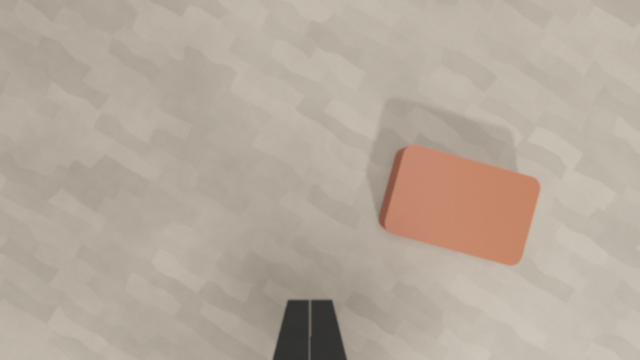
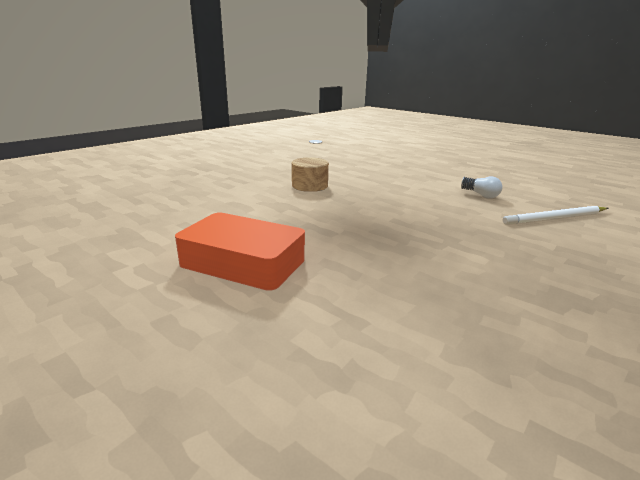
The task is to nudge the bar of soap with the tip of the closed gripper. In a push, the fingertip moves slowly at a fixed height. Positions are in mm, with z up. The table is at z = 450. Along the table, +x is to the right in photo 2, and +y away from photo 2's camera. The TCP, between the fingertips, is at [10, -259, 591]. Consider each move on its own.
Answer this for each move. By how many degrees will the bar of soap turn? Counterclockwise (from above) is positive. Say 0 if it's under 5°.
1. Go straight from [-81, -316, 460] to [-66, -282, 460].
26
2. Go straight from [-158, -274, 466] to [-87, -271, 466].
0
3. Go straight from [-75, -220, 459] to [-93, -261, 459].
28
